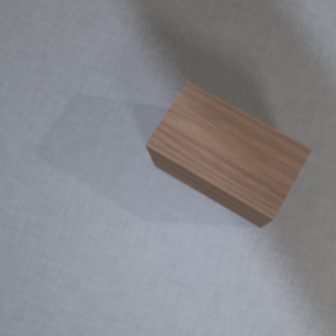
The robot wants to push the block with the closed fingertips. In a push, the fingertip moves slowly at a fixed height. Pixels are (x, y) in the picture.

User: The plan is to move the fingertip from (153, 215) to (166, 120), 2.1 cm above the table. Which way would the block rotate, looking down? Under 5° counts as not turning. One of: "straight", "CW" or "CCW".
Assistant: CW
